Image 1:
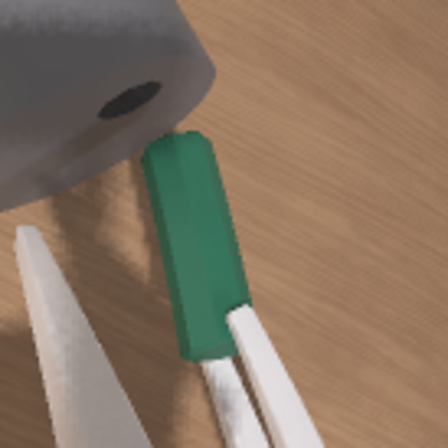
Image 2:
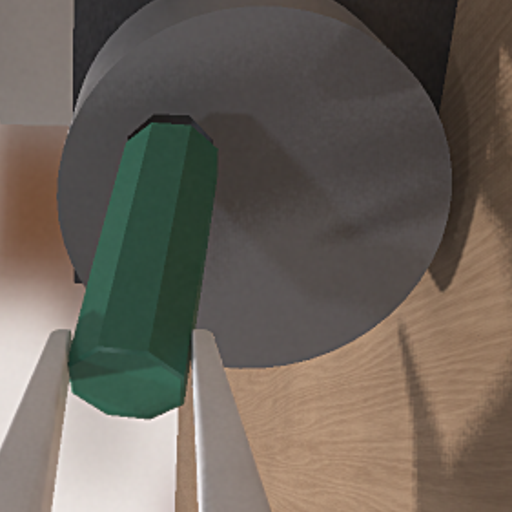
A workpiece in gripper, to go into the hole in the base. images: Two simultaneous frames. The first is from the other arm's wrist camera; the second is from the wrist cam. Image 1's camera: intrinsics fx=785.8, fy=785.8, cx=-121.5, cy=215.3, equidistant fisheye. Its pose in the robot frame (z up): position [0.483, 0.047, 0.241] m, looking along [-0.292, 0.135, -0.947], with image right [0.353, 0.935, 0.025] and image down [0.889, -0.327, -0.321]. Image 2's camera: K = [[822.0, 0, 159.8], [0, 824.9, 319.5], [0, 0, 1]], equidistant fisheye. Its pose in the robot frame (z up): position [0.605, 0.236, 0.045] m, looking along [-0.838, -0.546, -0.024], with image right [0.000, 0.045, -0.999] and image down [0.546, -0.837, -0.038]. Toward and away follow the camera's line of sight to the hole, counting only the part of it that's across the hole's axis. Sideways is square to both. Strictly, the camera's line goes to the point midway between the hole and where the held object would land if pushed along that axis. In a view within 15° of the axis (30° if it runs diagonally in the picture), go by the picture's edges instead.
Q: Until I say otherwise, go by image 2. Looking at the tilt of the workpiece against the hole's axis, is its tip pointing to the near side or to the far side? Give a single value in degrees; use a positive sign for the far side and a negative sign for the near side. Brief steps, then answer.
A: Tip at [172, 158]
50 mm back along its center line: [137, 330]
If it were straight, that would be at [176, 267]
The difference has a component of 70.2 px to the far side
At about 4.77 px/mm, that's 70.2 / 4.77 = 14.7 mm
Its back end leans asin(14.7 / 50) = 17° that way, so its tip points to the near side
Answer: -17

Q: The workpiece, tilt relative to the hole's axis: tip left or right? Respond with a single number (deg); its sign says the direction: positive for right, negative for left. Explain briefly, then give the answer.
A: Tip at [172, 158]
50 mm back along its center line: [137, 330]
If it were straight, that would be at [176, 267]
The difference has a component of 42.3 px left
At about 5.58 px/mm, that's 42.3 / 5.58 = 7.6 mm
Its back end leans asin(7.6 / 50) = 9° that way, so its tip points right
Answer: 9

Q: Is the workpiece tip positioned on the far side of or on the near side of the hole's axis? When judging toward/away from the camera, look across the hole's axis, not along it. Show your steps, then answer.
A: Image 2: tip at [172, 158], hole at [169, 154]
Image 1: tip at [175, 148], hole at [130, 100]
Let g be the gap along the axis, d the offset away from image 2's camera, and s the offset to the right in image 2
s ≈ 0.6 mm
In image 2 it looks 0.9 mm out along the axis: 0.37 g + 0.93 d = 0.9
In image 1 it looks 19.0 mm out along the axis: 0.96 g - 0.12 d + 0.26 s = 19.0
Solving: g = 18.8 mm, d = -6.5 mm
Answer: Near side
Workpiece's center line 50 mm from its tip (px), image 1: [212, 306]
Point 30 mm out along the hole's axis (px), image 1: [174, 188]
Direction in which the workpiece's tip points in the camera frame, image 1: [-0.05, -0.90, 0.44]
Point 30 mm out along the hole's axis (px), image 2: [171, 205]
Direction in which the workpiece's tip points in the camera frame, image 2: [0.14, -0.77, 0.63]
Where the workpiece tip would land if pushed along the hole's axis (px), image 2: [171, 130]
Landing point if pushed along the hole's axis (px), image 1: [147, 95]
